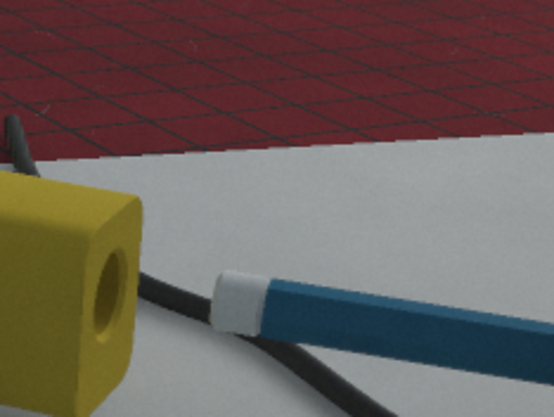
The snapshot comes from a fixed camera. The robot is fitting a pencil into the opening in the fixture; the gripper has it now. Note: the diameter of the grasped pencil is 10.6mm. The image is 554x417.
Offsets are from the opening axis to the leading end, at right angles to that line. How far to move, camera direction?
2.7 mm toward the camera.
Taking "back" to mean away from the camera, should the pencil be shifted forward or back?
forward
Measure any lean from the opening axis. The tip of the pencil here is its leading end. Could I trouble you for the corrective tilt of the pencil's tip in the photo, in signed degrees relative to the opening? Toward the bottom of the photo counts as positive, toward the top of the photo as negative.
-1.8°
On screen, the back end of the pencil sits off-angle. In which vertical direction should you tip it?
Down
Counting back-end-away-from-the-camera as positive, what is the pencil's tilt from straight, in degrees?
6.9 degrees
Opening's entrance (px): [110, 295]
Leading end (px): [215, 299]
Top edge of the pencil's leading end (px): [219, 274]
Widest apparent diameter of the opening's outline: 85 px
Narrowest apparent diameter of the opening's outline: 25 px
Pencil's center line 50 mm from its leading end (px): [499, 345]
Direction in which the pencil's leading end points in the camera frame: [-0.97, -0.19, 0.17]
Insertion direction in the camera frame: [-0.93, -0.23, 0.28]
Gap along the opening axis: 18.3 mm
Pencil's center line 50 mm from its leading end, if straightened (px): [496, 354]
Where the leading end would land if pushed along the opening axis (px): [118, 280]
